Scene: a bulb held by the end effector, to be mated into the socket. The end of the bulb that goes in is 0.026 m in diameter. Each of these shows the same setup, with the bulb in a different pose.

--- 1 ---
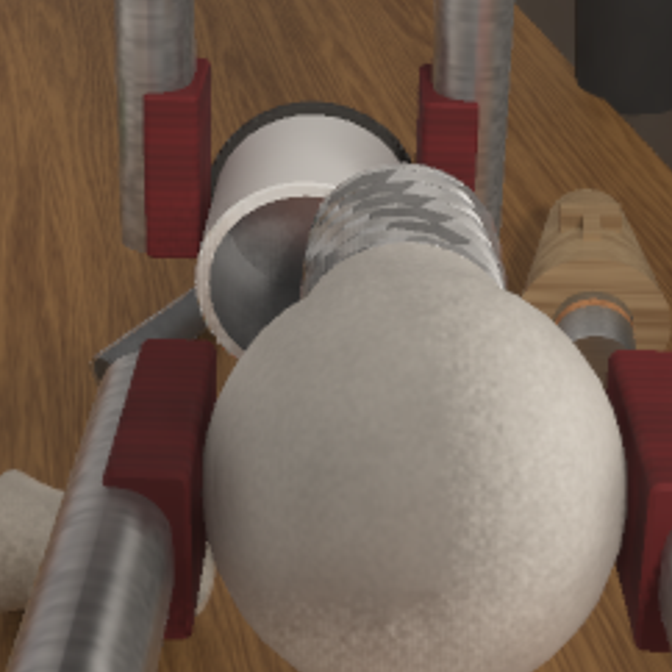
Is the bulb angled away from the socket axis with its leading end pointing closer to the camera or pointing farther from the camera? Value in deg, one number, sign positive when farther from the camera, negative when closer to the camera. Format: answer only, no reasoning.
0
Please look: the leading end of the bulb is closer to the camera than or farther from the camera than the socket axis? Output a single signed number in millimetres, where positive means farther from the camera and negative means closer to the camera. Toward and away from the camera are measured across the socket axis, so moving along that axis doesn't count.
-10
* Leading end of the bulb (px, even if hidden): (401, 248)
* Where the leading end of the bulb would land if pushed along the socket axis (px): (400, 220)

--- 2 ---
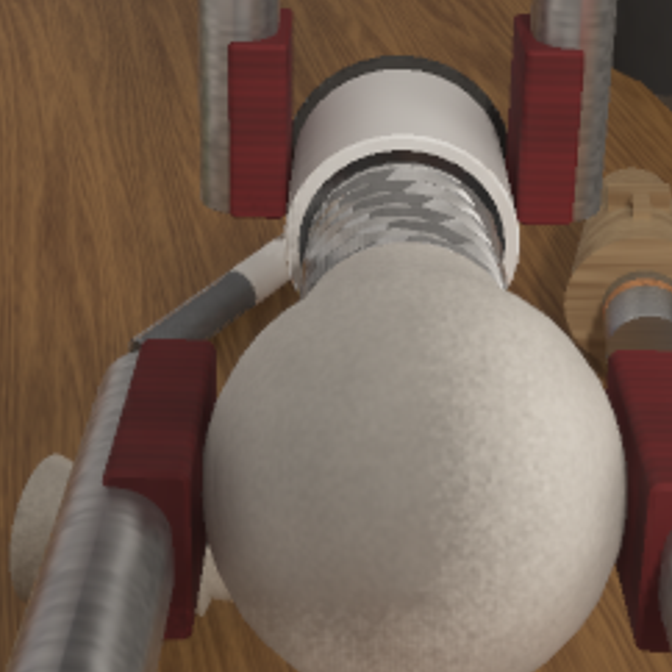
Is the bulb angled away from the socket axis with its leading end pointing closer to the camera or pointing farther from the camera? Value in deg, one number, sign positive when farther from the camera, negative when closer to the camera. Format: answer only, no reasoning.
0
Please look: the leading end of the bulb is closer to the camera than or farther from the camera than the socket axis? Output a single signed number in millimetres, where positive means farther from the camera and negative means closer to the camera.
0
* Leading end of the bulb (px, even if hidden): (401, 246)
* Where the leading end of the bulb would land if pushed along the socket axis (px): (401, 246)

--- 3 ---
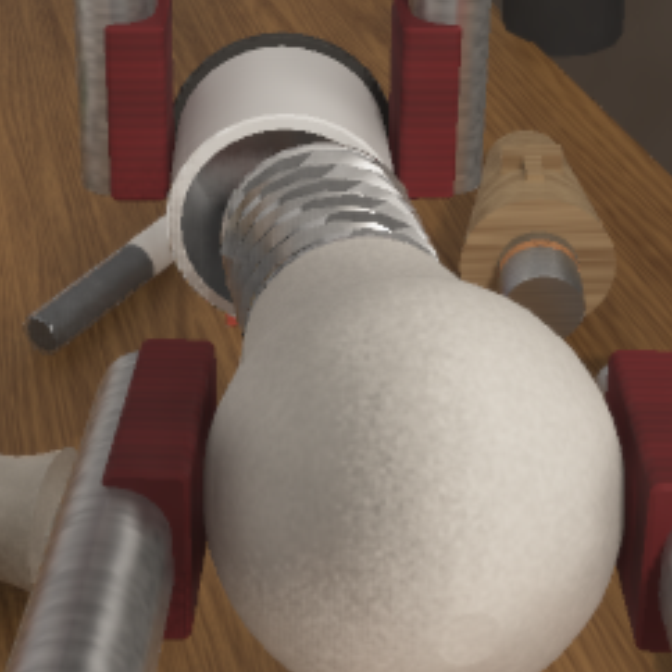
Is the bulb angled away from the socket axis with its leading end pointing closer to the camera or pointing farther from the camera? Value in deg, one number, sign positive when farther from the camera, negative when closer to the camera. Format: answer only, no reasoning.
-4
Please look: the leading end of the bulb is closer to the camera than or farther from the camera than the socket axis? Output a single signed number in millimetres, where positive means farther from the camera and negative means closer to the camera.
-1
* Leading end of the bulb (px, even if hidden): (314, 226)
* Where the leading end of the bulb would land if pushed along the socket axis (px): (313, 217)

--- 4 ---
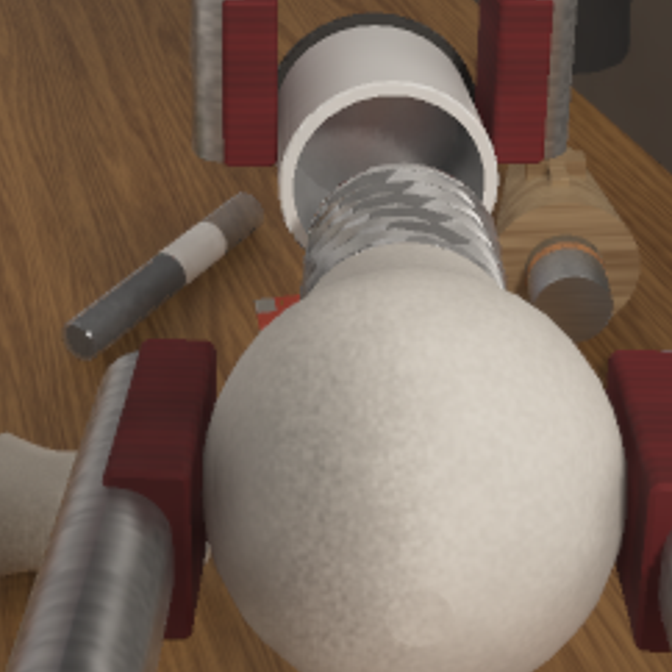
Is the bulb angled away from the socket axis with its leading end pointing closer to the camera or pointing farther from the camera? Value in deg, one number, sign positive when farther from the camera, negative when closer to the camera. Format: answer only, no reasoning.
+1
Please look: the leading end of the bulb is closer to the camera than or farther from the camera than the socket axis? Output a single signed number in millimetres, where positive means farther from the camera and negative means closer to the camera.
+2
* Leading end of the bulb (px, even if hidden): (401, 248)
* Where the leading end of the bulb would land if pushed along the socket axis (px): (389, 201)

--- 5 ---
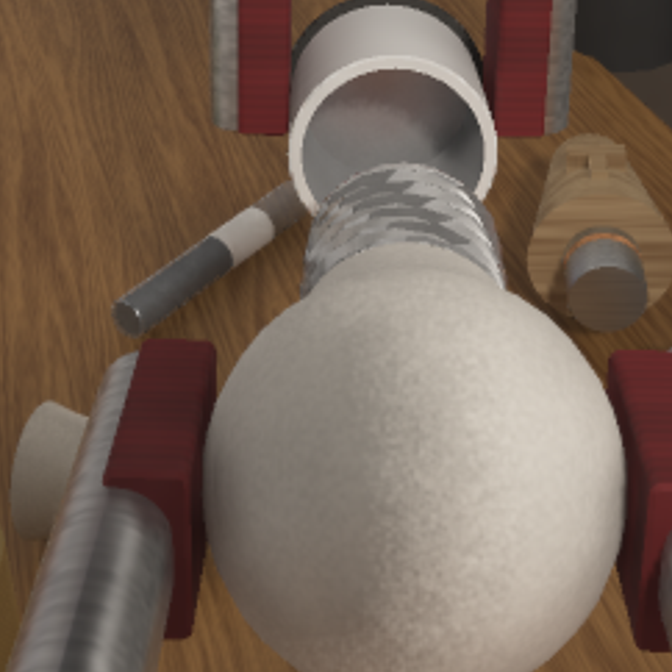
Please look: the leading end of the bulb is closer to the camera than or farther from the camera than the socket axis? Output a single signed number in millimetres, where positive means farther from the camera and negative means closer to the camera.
+2
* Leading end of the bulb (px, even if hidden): (401, 248)
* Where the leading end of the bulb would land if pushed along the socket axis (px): (391, 170)

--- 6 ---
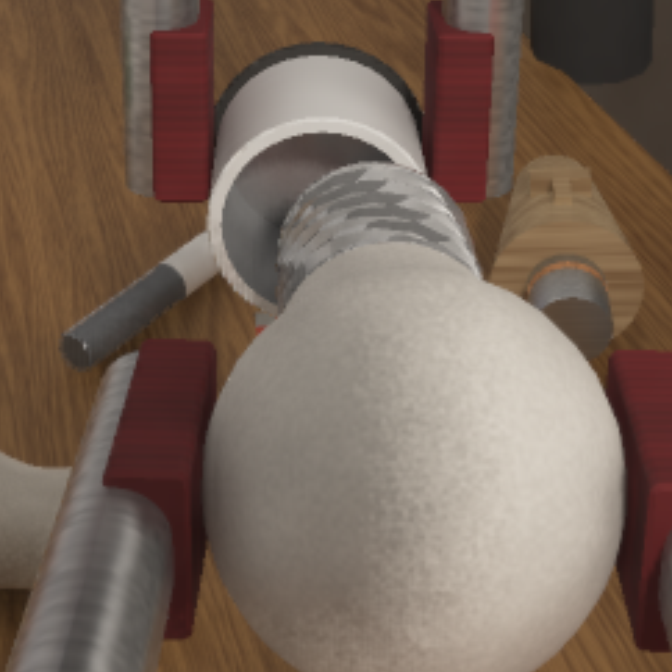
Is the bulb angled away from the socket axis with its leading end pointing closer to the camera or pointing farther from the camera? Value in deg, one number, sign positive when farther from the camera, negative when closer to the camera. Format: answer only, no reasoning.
0
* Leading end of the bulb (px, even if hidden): (372, 246)
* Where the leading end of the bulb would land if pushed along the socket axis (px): (369, 222)

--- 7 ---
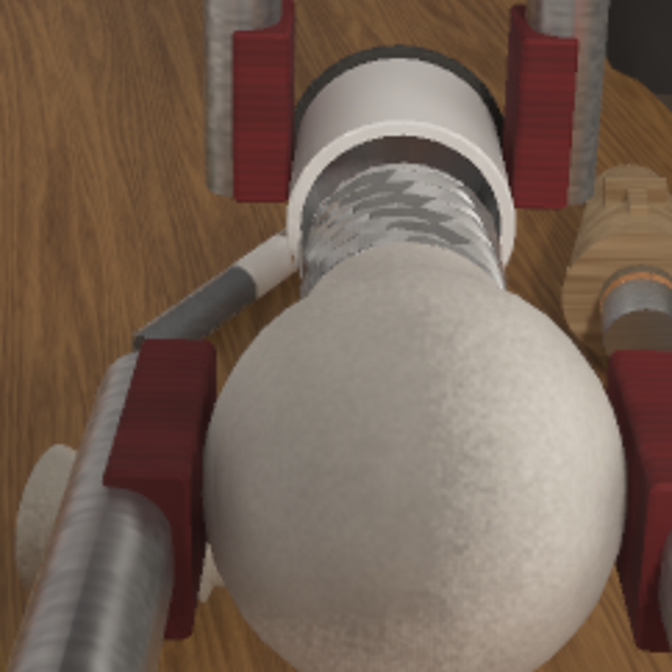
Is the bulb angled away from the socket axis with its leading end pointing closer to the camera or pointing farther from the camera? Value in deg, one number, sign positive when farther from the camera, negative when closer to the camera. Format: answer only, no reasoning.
0
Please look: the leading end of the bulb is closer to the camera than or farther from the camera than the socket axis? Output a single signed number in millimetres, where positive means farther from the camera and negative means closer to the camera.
0
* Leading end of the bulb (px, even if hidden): (401, 248)
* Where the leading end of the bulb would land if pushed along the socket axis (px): (400, 229)

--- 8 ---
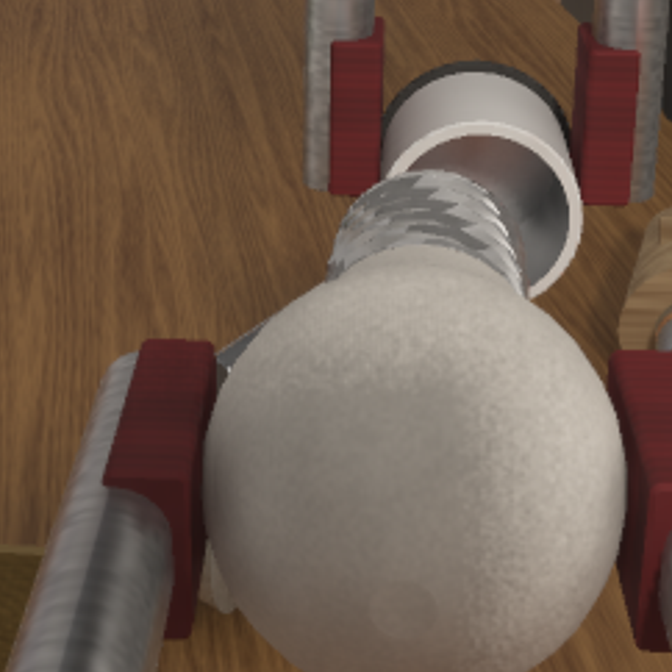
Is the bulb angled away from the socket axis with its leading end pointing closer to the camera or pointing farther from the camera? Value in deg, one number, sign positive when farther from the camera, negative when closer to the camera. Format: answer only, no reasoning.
-1
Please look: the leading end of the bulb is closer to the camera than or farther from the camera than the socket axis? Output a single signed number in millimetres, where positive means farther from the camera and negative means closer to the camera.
-7
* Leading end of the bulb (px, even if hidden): (428, 255)
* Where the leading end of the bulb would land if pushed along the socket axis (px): (428, 180)
